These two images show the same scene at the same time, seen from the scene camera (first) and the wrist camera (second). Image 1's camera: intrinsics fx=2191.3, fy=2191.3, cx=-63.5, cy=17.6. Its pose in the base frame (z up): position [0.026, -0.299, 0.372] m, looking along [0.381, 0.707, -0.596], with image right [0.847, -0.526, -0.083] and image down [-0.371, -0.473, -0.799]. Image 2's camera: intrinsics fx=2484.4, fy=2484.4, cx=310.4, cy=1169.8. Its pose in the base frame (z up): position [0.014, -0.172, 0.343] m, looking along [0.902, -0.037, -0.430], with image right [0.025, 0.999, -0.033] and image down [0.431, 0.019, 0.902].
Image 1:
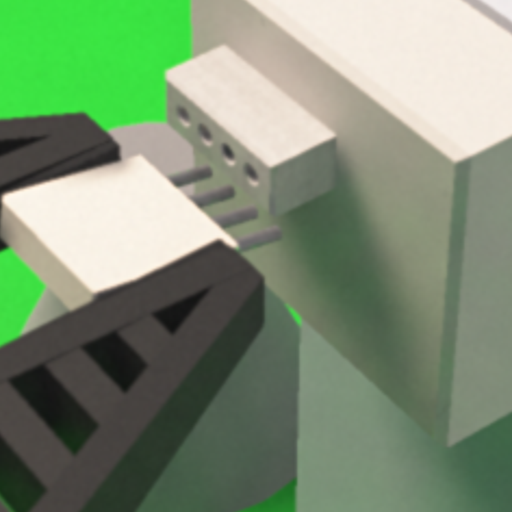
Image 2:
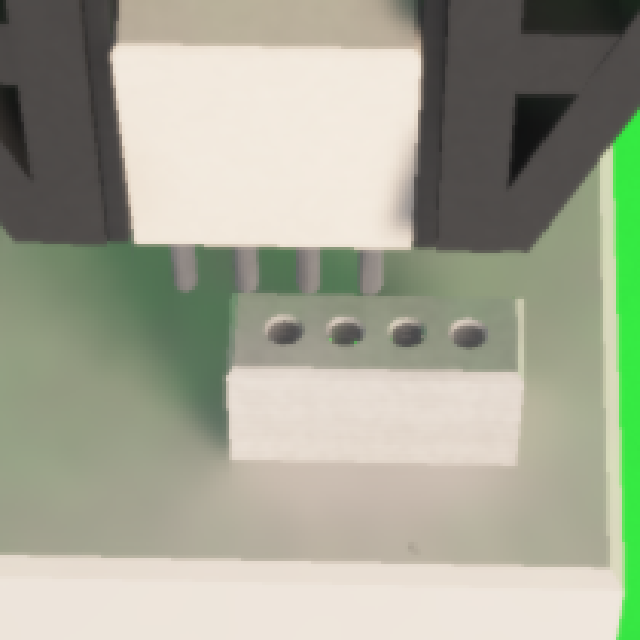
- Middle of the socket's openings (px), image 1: (216, 144)
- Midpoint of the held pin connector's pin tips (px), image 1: (242, 201)
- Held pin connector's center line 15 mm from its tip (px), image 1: (107, 243)
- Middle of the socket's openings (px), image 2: (376, 331)
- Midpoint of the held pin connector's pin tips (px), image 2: (277, 282)
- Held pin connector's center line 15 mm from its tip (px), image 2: (270, 105)
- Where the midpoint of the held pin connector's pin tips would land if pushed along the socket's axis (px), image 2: (278, 299)
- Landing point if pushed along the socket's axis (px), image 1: (253, 195)
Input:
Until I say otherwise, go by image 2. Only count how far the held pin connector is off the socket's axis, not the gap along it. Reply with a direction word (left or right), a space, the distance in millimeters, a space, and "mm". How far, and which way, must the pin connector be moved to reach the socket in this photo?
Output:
right 5.6 mm
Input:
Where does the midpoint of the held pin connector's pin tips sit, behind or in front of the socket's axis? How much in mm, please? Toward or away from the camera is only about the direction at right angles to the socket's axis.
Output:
2.5 mm behind
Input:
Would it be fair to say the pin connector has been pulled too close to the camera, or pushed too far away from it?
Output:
pushed
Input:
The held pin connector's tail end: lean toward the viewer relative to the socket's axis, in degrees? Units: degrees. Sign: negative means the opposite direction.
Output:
11
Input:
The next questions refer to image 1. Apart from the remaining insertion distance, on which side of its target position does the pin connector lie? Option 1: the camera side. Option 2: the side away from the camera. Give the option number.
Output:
1
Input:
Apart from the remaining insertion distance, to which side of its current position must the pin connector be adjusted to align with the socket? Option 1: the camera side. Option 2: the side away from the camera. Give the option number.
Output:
2
